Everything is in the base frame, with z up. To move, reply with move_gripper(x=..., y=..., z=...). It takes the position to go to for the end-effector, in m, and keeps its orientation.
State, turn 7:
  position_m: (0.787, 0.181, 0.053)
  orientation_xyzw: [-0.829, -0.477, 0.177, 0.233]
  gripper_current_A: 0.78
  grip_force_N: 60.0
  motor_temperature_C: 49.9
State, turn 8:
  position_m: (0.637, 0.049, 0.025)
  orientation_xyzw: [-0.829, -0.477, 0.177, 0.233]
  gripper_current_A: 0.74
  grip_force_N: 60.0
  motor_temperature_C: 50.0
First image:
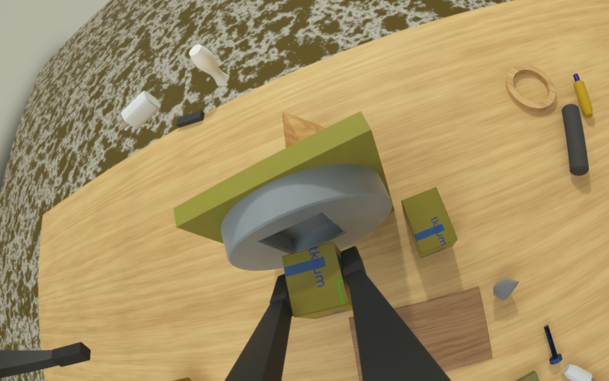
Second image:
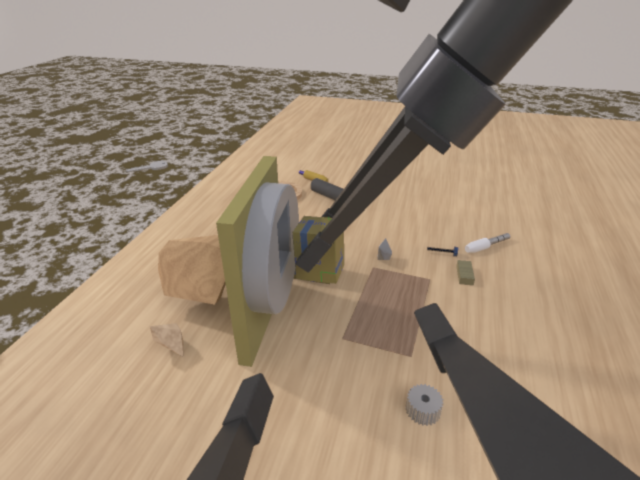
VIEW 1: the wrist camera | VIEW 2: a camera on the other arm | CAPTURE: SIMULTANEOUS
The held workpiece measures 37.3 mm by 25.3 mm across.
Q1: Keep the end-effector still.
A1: move_gripper(x=0.637, y=0.049, z=0.025)
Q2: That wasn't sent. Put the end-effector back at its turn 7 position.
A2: move_gripper(x=0.787, y=0.181, z=0.053)
